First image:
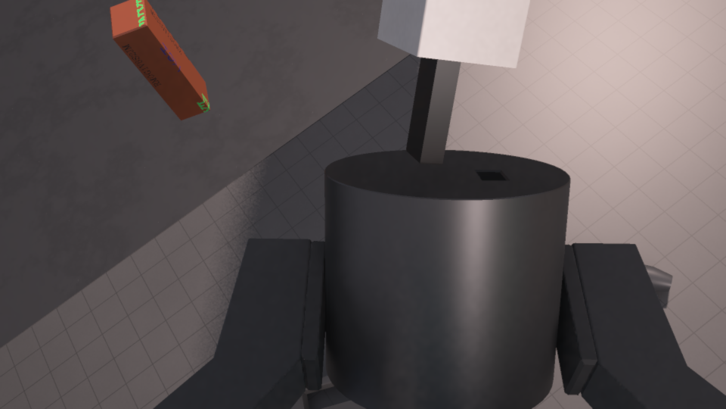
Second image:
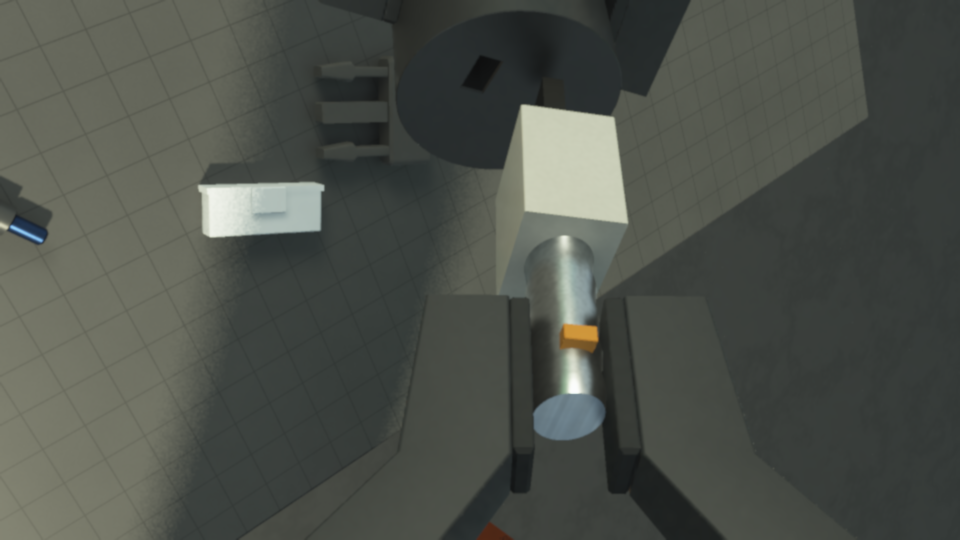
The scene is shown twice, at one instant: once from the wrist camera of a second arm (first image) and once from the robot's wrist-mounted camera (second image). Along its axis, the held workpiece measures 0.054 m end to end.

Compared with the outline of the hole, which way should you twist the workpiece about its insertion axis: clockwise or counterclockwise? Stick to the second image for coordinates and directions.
Twist it clockwise.
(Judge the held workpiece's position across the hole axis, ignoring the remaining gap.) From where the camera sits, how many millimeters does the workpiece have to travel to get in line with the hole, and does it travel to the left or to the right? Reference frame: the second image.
9 mm, to the left
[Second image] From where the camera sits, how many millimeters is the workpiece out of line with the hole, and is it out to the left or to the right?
9 mm, to the right
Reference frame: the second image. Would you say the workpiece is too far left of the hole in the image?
No
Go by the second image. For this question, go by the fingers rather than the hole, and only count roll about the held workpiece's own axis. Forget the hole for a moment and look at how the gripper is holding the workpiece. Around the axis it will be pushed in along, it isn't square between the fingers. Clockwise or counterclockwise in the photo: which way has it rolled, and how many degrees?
clockwise, 10 degrees
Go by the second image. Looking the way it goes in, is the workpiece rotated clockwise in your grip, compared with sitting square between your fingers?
Yes
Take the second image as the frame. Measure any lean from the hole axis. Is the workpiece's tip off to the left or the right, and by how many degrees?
The right, 4°
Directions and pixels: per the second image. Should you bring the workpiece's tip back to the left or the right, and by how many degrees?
The left, 4°
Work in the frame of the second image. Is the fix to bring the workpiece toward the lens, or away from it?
Toward the lens, 3 mm.
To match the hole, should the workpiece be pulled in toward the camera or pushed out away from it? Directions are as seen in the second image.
Pulled in
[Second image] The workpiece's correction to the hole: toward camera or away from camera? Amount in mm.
Toward camera, 3 mm.
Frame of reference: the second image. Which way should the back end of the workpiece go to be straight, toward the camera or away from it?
Away from the camera, by 7°.
